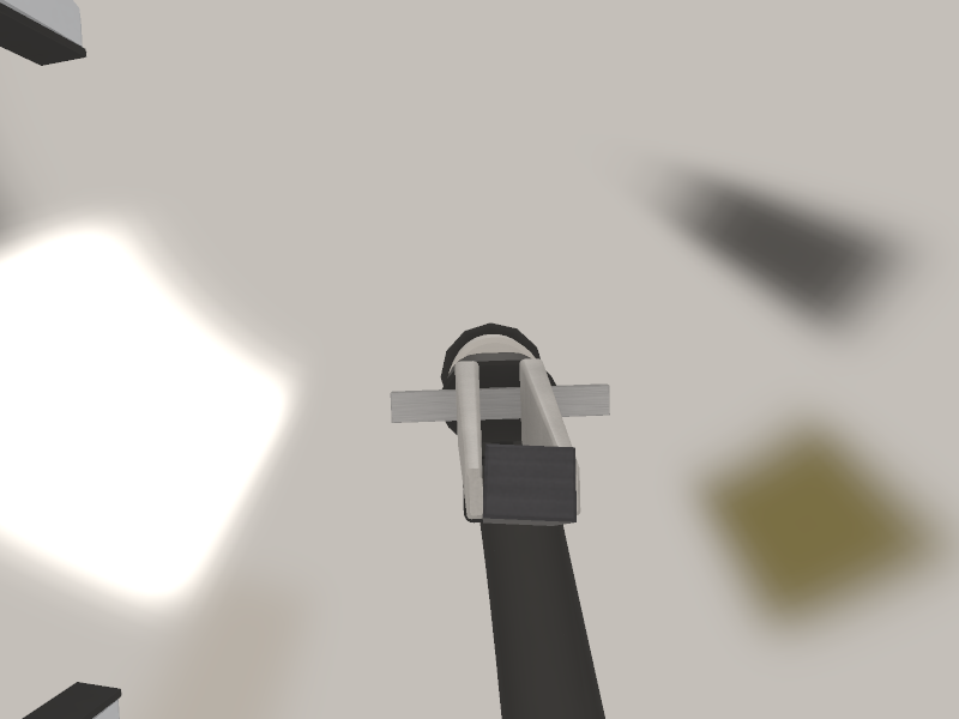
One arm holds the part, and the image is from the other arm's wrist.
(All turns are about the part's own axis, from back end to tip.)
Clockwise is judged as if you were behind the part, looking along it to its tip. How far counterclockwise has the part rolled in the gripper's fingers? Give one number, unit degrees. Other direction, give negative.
+4
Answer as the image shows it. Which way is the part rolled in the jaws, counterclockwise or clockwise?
Clockwise
